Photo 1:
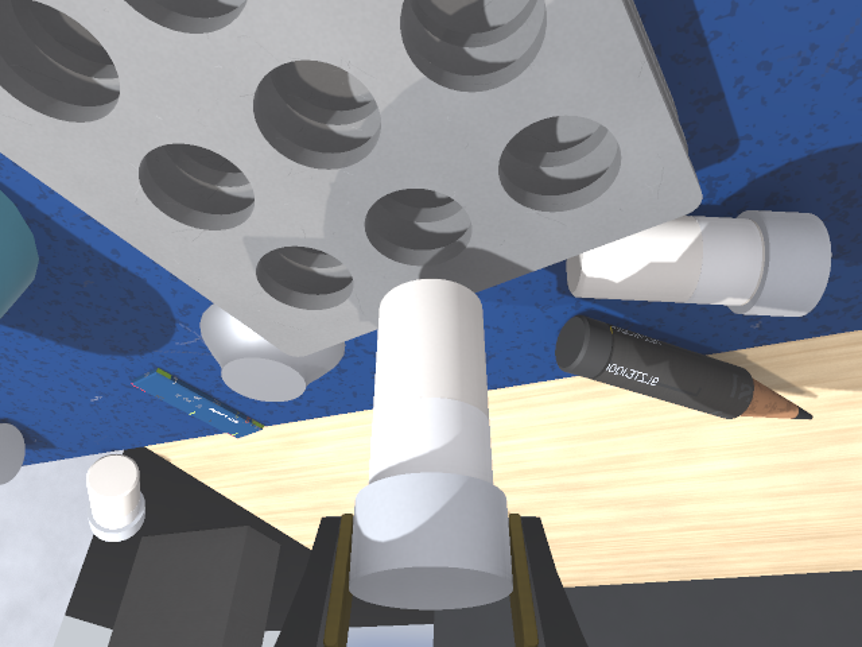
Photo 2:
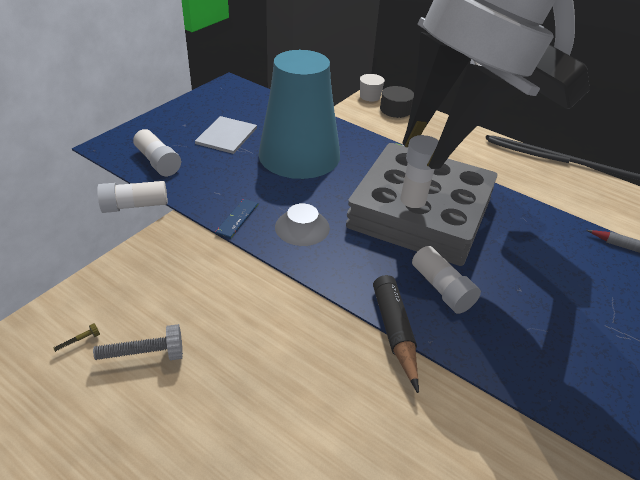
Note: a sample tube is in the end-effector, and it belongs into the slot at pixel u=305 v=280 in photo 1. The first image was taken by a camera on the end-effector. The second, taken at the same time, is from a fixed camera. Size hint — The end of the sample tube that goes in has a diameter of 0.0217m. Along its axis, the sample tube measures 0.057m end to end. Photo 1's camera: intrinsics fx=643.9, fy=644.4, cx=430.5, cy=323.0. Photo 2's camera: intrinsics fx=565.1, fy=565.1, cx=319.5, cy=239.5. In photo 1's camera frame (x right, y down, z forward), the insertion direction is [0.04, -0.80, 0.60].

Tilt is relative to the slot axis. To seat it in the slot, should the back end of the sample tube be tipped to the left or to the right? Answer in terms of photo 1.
left

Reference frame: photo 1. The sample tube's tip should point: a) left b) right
b

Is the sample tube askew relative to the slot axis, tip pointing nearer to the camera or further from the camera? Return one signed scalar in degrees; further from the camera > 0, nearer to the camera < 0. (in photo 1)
0

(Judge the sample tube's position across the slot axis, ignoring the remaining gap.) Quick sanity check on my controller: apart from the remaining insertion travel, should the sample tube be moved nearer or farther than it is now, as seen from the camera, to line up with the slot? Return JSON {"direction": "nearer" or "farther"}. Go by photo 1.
{"direction": "farther"}
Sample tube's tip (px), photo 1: [431, 308]
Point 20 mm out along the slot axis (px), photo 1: [289, 351]
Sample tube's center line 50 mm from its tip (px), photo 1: [431, 548]
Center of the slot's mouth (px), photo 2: [384, 195]
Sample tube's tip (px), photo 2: [412, 200]
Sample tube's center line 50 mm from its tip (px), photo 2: [424, 151]
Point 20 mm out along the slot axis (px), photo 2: [386, 176]
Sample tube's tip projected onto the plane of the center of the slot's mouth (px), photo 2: [410, 211]
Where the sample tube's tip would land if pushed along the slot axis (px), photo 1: [433, 265]

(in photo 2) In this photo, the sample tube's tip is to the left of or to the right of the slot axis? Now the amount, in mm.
Right, 25 mm

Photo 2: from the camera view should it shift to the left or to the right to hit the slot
to the left

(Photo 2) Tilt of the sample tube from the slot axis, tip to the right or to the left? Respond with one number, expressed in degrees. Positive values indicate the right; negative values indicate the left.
-1

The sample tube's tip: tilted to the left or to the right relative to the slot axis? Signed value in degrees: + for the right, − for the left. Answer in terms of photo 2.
-1
